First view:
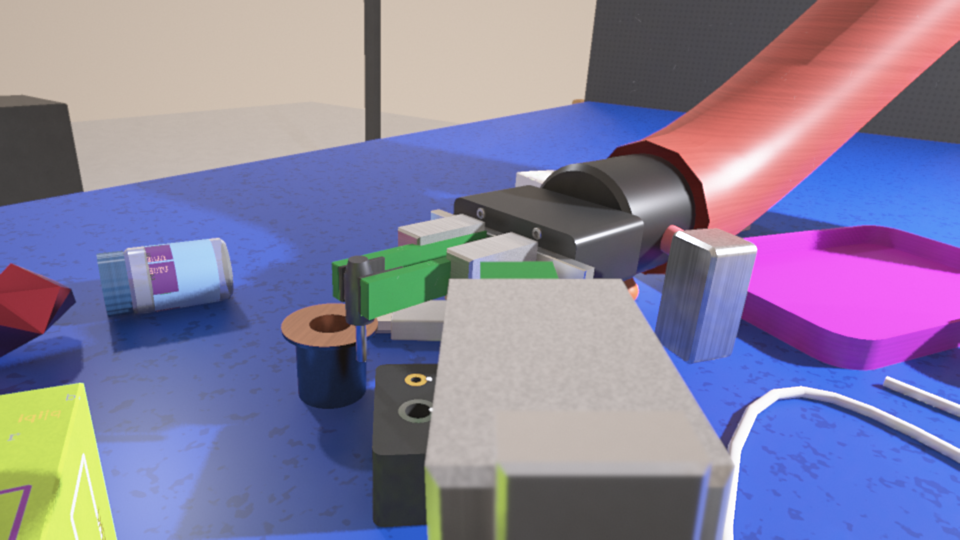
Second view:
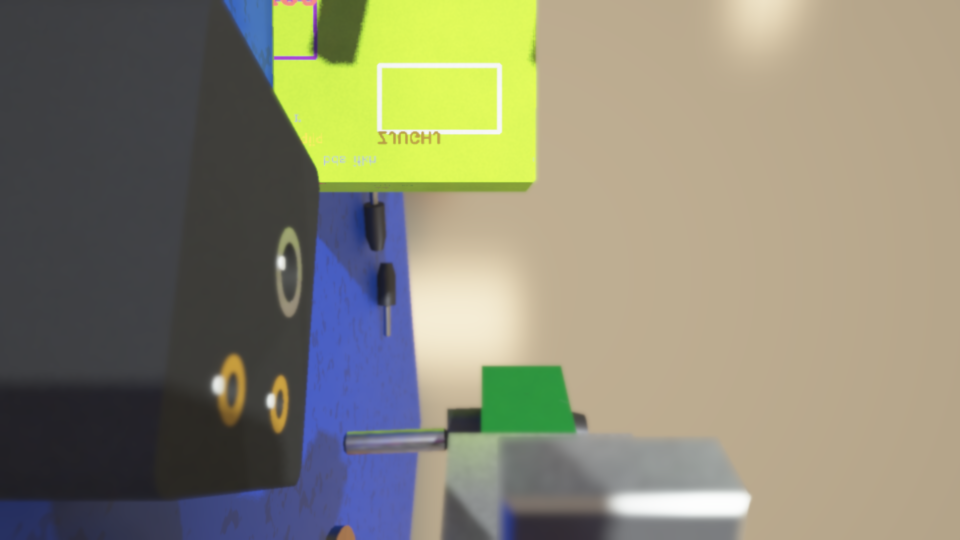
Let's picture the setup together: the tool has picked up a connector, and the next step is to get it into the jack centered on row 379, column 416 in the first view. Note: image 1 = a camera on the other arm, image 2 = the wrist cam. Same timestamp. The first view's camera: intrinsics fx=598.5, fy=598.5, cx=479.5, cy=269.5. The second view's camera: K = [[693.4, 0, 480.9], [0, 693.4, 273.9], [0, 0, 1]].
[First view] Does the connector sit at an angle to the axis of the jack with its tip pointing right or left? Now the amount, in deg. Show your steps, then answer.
Tip at (361, 360)
30 mm back along its center line: (359, 289)
If it were straight, that would be at (361, 288)
The difference has a component of 1.6 px left
At about 2.81 px/mm, that's 1.6 / 2.81 = 0.6 mm
Its back end leans asin(0.6 / 30) = 1° that way, so its tip points right
=> right, 1°
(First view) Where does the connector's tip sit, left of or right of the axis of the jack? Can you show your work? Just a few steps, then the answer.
Tip at (361, 360), jack at (416, 379)
Gap along the axis ≈ 5.9 mm
Pushed straight in, it lands at (362, 373)
Its miss has a component of 53.9 px left
Scale that way ≈ 2.63 px/mm
Offset = 53.9 / 2.63 = 20.5 mm
=> left
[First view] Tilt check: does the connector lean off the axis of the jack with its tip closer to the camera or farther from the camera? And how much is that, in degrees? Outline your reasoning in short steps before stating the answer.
If it were straight, the connector would be seen about 60° from end-on
It's seen about 57° from end-on
Its back end leans 60 - 57 = 3° closer to the camera, so its tip points farther from the camera
=> farther, 3°
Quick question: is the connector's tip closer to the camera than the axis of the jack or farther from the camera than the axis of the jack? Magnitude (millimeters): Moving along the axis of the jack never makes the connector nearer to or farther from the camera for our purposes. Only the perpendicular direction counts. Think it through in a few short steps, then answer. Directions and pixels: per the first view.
The first view: tip at (361, 360), jack at (416, 379)
The second view: tip at (344, 443), jack at (279, 404)
Let g be the gap along the axis, d the offset away from the first view's camera, and s the offset to the right in the first view
s ≈ -20.5 mm
In the first view it looks 7.1 mm out along the axis: 0.85 g + 0.53 d + 0.03 s = 7.1
In the second view it looks 6.7 mm across the axis (down is positive): 1.0 d - 0.08 s = 6.7
Solving: g = 5.9 mm, d = 5.1 mm
=> farther, 5.1 mm
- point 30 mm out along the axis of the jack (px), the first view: (417, 309)
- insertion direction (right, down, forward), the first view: [-0.06, 0.93, 0.37]
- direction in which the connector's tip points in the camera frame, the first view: [-0.05, 0.91, 0.41]
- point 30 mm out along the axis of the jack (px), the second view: (483, 404)
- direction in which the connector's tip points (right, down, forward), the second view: [-1.00, 0.03, -0.03]
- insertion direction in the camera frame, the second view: [-1.00, 0.00, 0.00]
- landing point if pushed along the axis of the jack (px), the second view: (310, 443)
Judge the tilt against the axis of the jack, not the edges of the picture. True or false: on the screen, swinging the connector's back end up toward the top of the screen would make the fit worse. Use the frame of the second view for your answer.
True
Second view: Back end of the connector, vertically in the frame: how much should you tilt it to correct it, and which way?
2°, down
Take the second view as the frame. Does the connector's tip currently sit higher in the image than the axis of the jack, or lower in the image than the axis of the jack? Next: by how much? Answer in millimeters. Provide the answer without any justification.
lower, 6.1 mm
